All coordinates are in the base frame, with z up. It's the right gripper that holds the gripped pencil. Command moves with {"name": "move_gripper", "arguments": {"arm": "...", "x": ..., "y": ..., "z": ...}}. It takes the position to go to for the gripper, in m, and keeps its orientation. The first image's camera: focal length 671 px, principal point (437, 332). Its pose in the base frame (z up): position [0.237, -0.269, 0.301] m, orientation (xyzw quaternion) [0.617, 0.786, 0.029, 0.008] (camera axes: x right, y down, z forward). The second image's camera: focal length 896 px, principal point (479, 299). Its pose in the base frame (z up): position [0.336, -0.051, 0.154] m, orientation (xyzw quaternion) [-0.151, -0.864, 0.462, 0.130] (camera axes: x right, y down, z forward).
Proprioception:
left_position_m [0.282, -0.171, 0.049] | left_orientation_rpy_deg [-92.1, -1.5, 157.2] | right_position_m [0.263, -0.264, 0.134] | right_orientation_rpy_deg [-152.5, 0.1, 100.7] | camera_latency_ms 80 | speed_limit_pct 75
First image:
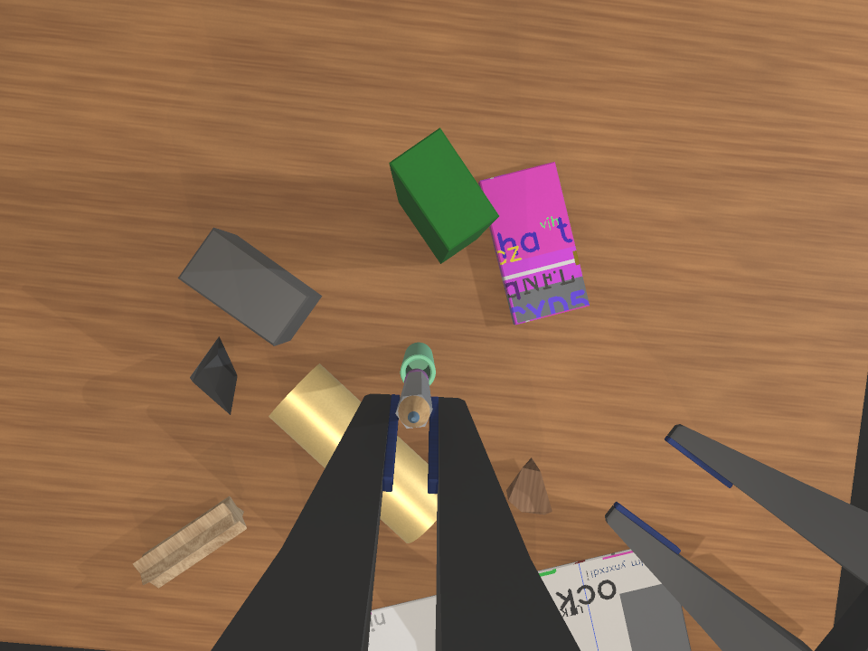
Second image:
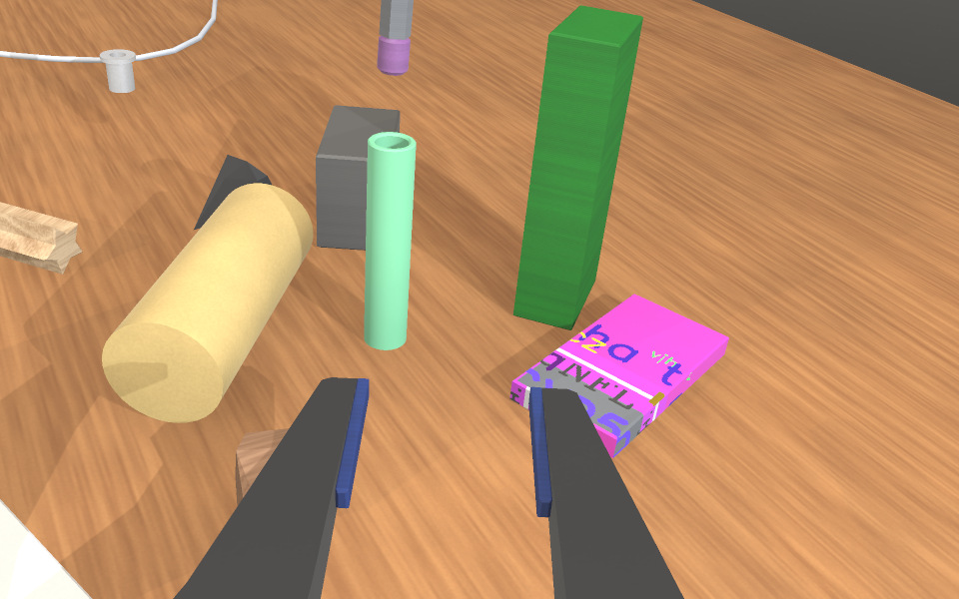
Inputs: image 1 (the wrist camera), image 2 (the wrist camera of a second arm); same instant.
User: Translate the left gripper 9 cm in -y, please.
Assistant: {"name": "move_gripper", "arguments": {"arm": "left", "x": 0.282, "y": -0.261, "z": 0.049}}
